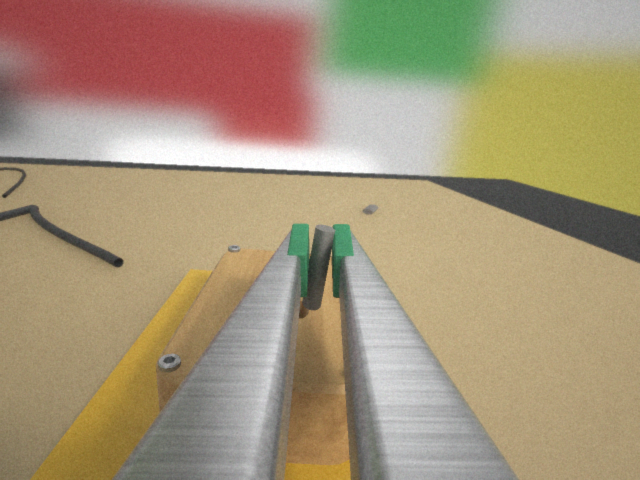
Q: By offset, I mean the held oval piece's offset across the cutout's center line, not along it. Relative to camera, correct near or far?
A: Far
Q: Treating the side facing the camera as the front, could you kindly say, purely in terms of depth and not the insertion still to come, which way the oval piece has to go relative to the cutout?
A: Toward the back
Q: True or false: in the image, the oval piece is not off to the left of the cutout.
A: True
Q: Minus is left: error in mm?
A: 4.2 mm
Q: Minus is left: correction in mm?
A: -4.2 mm
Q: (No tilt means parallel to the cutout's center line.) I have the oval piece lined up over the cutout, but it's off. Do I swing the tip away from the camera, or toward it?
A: Away from the camera.
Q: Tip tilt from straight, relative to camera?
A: 9° toward the camera.
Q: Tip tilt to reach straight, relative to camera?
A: 9° away from the camera.
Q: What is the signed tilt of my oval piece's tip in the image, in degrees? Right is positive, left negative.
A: -5°
